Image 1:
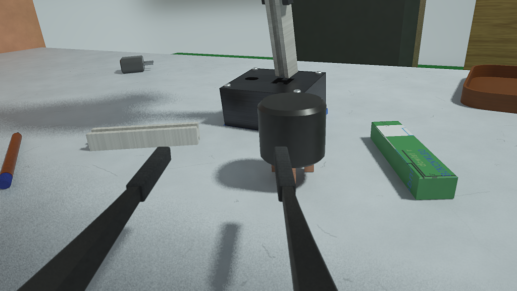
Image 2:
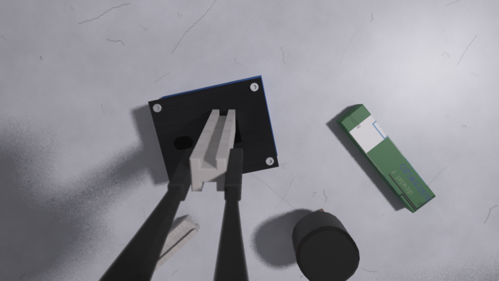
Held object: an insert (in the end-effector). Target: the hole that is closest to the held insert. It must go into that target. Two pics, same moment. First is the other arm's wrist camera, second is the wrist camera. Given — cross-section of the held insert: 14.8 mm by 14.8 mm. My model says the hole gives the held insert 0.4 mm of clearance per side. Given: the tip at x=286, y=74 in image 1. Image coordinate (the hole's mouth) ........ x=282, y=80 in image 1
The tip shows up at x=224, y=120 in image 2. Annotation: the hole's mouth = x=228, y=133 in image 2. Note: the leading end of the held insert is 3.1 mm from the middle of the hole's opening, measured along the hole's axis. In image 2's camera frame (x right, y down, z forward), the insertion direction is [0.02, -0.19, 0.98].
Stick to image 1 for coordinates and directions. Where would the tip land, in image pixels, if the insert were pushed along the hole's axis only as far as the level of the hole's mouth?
x=287, y=77
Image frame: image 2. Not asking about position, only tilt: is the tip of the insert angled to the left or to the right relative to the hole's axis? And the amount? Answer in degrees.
Left, 1°
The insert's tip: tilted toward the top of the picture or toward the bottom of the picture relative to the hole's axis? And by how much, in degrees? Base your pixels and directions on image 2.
Up, 8°
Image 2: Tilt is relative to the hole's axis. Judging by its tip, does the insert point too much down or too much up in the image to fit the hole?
up
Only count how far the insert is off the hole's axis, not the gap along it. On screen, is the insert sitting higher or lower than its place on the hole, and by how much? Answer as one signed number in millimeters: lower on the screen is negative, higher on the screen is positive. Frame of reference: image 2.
+9.7 mm
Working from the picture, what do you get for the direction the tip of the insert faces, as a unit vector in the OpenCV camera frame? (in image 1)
[0.16, 0.82, 0.56]
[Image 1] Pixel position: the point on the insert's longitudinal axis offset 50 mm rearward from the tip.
x=279, y=18
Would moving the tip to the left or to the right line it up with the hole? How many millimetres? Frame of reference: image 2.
Right, 2.1 mm
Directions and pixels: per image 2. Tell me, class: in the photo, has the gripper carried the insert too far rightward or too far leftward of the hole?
It has carried it too far leftward.
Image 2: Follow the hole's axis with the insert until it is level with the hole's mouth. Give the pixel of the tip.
x=224, y=119
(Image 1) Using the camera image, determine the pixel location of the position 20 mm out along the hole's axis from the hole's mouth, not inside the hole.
x=281, y=58
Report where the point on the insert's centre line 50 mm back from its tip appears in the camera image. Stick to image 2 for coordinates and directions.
x=217, y=144
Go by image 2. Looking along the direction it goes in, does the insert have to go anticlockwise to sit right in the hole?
Yes
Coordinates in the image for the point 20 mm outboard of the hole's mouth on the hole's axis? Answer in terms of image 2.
x=225, y=138
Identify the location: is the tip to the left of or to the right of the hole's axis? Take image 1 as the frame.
Right
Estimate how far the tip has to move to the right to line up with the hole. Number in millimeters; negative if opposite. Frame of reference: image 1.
-4.2
